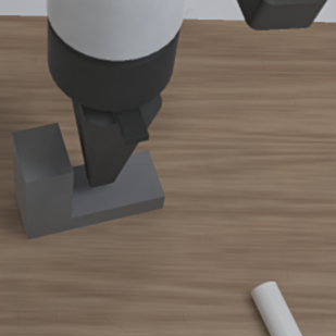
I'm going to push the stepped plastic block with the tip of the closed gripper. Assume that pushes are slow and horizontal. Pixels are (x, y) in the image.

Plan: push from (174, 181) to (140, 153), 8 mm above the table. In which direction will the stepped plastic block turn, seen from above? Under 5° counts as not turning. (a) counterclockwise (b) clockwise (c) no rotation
a
